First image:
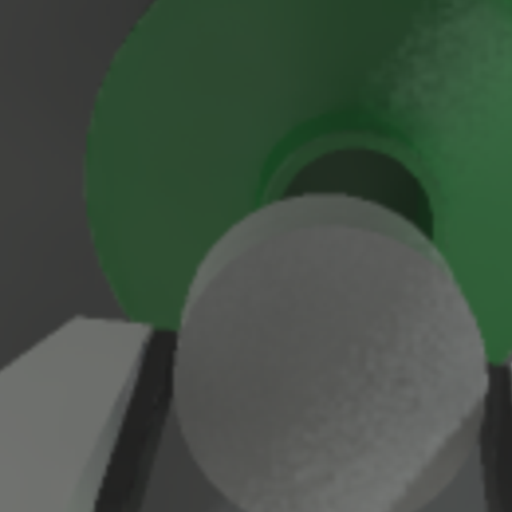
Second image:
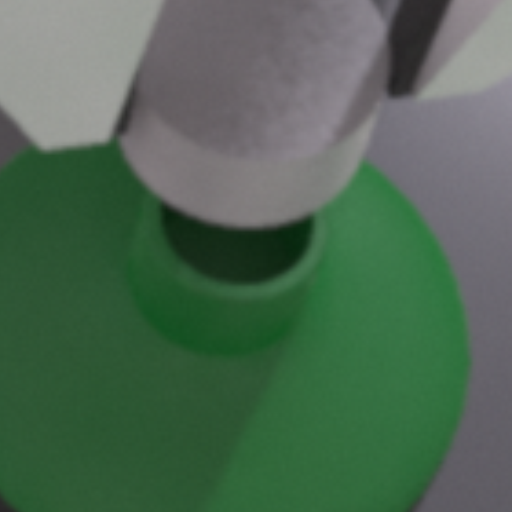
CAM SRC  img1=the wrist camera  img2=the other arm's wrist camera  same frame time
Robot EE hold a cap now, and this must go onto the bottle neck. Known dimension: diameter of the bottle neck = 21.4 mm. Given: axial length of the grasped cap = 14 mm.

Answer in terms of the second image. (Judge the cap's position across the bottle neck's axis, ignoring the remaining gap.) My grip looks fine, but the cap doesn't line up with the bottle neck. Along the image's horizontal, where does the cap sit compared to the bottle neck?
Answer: To the left of it.
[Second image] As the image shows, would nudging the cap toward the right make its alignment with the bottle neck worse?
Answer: No
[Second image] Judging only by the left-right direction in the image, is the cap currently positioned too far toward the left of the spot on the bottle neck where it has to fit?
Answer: Yes
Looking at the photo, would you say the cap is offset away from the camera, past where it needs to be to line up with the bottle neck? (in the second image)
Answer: No
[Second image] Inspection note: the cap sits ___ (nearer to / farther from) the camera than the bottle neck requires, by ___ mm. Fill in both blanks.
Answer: Nearer to, 6 mm
